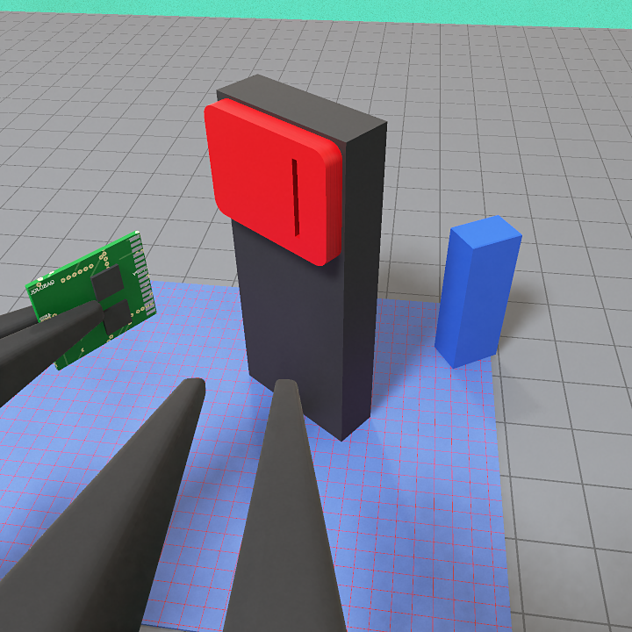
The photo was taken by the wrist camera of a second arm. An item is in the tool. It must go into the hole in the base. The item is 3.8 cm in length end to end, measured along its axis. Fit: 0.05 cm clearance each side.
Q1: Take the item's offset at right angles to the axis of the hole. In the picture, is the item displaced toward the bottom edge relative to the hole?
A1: No
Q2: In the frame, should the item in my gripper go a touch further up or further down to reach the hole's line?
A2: down
